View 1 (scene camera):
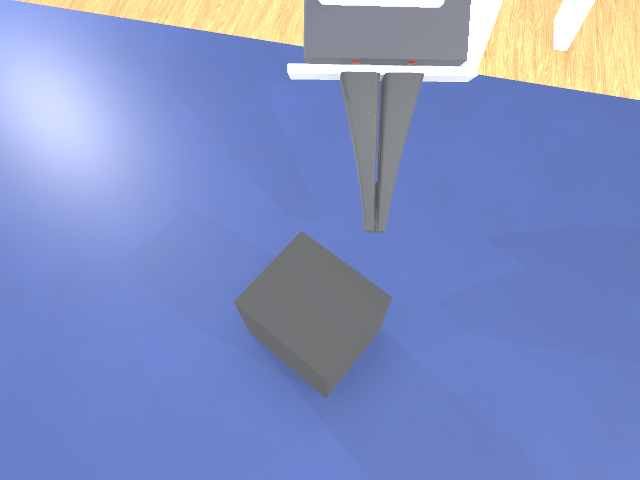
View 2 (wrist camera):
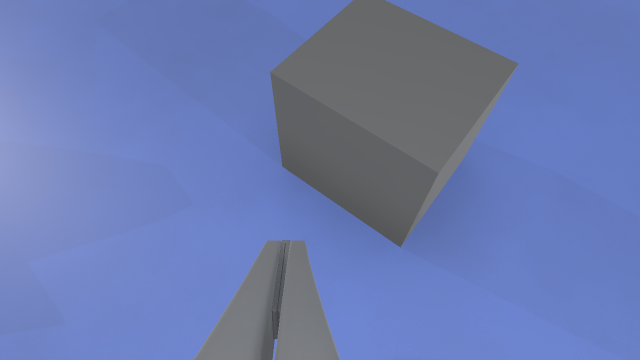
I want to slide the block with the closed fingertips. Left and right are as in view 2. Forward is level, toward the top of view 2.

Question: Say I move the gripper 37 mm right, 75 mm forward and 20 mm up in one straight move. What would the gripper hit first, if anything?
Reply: The block

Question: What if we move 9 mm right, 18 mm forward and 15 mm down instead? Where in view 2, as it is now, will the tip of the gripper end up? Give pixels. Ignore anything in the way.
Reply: (312, 222)

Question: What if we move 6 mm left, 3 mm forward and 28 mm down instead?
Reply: (276, 268)
